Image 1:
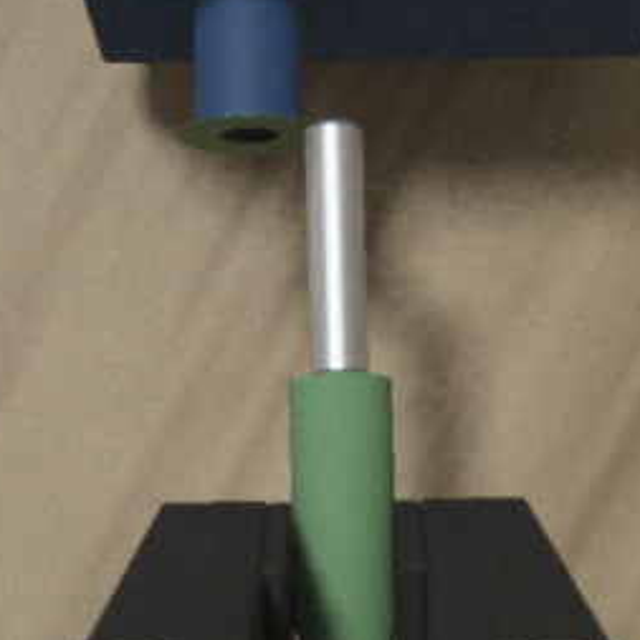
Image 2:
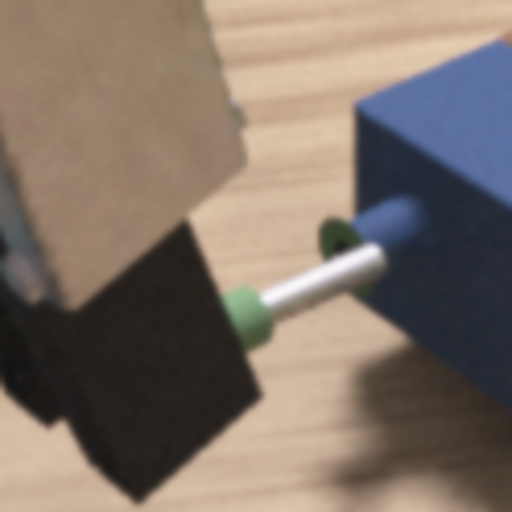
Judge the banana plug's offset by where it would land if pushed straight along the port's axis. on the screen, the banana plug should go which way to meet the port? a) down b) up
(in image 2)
b
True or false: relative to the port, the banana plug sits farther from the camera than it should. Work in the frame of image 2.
False
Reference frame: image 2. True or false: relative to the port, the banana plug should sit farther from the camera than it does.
True
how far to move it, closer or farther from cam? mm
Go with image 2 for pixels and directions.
farther, 6.3 mm
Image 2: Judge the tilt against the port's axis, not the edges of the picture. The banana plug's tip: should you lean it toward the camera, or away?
toward
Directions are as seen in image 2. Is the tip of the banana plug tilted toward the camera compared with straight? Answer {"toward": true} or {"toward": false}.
{"toward": false}
